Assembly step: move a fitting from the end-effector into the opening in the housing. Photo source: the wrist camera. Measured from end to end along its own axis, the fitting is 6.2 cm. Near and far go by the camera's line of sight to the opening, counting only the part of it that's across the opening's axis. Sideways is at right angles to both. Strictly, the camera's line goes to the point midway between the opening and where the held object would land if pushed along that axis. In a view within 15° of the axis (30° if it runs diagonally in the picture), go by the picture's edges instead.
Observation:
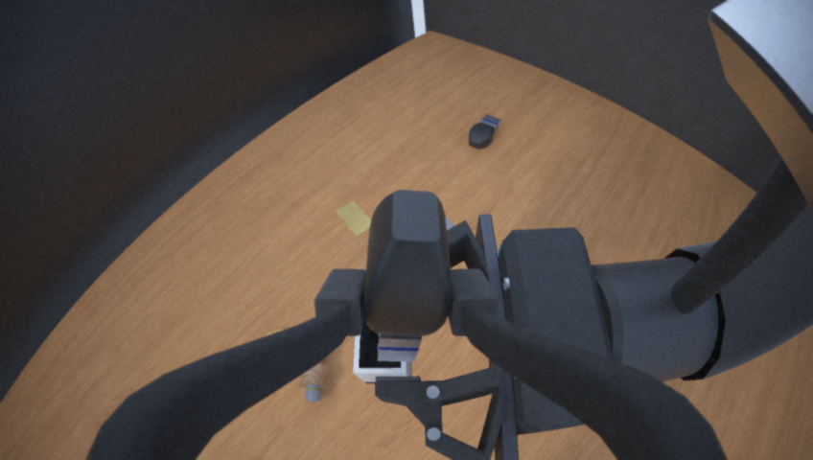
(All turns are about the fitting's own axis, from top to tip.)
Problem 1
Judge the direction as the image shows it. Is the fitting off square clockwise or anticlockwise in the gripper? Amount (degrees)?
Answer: Anticlockwise, 0.2 degrees
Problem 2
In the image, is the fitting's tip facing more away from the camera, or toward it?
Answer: Away
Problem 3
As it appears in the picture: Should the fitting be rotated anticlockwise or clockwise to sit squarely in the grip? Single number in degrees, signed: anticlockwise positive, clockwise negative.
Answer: -0.2
